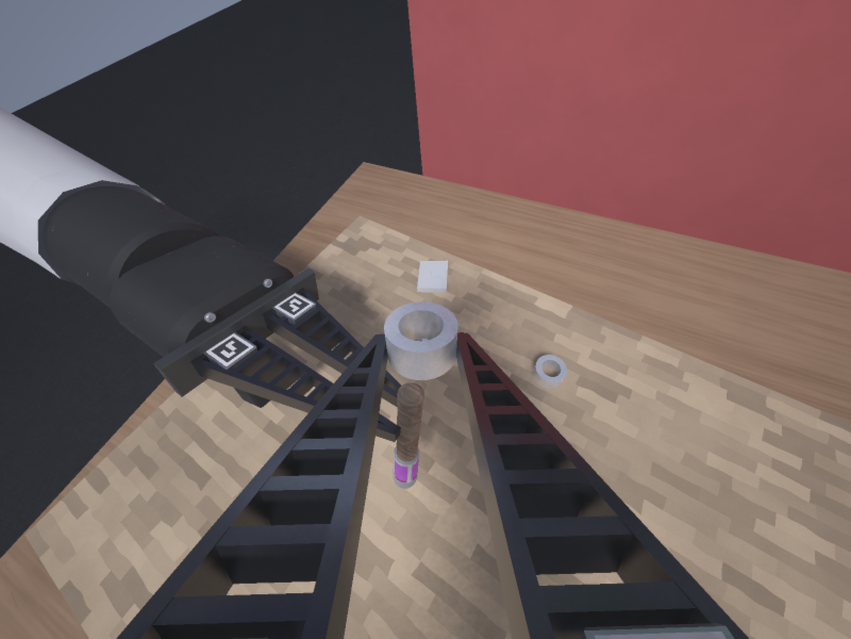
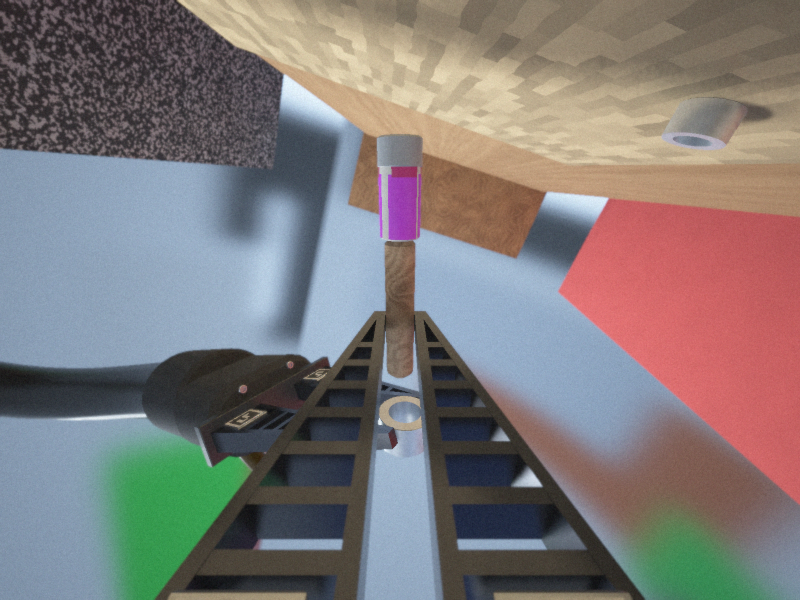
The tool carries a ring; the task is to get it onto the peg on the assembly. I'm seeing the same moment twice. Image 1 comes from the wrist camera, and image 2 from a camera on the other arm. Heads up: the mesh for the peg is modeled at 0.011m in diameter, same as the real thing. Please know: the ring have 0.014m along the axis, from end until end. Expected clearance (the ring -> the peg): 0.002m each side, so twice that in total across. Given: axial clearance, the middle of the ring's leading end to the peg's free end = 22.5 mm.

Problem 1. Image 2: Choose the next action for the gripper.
Tilt the ring's back end 5 degrees away from the viewer, pivoting on its leading end. Shift the ring 2.3 mm to the left and 2.2 mm toward the viewer. Then slide it straight on.
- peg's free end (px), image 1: [411, 391]
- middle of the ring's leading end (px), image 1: [422, 353]
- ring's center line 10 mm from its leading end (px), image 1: [421, 333]
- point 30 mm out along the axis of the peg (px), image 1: [414, 340]
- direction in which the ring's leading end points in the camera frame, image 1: [0.02, 0.75, 0.67]
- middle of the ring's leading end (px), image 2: [405, 411]
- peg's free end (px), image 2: [400, 373]
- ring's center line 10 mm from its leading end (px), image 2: [404, 429]
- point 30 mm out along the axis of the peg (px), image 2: [400, 427]
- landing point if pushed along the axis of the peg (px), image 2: [405, 370]
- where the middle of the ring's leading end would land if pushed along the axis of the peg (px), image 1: [418, 389]
